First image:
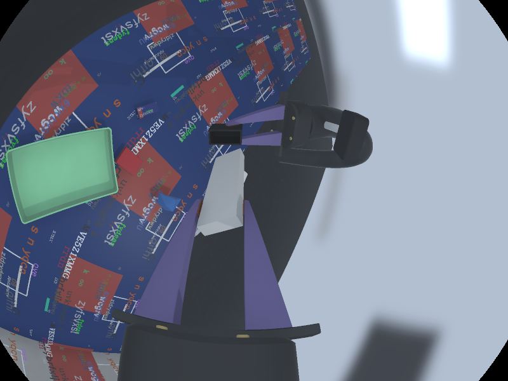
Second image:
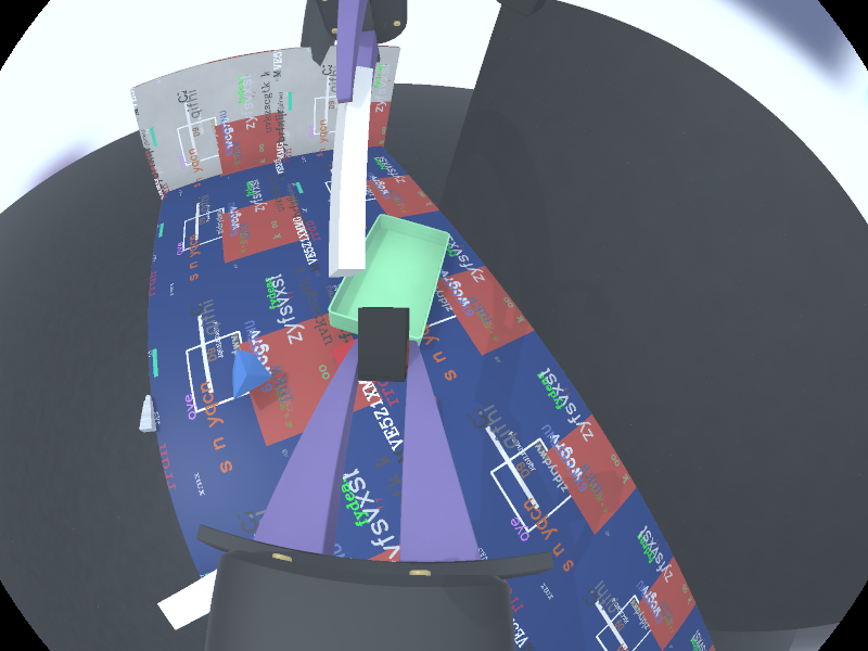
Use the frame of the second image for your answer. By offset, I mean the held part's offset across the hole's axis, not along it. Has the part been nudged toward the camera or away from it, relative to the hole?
Toward it
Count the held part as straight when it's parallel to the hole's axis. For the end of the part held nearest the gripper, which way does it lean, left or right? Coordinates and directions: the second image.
left
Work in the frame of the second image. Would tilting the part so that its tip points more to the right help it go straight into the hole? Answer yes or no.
no
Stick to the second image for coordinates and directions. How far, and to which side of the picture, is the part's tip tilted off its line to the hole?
3° to the right
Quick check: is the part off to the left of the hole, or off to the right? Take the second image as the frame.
It's off to the left.
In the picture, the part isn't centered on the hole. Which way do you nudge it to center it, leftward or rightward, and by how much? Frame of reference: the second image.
Rightward, 21 mm
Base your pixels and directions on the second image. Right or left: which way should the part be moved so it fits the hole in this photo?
right
